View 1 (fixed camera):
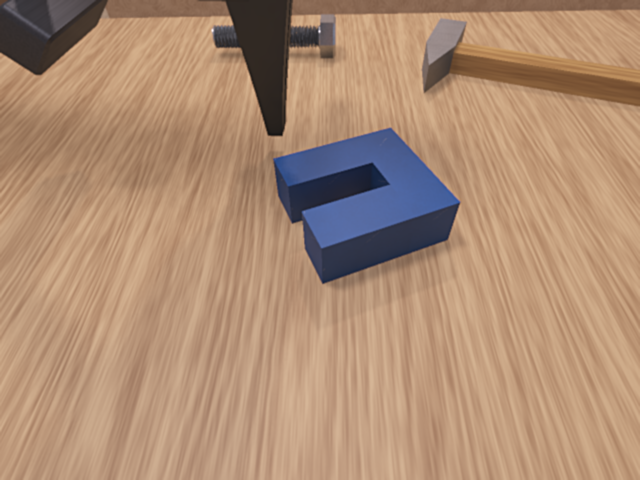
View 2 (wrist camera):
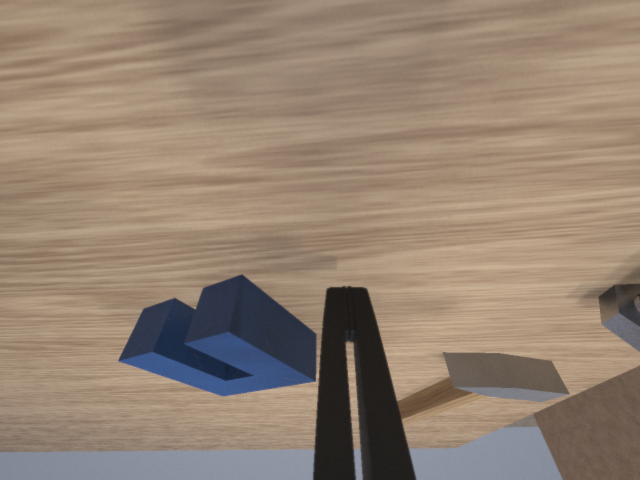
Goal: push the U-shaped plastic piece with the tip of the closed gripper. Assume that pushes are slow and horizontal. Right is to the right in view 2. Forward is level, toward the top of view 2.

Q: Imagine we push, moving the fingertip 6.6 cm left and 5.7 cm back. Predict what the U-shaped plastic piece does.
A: It slides, and turns counterclockwise by about 15° (seen from above).
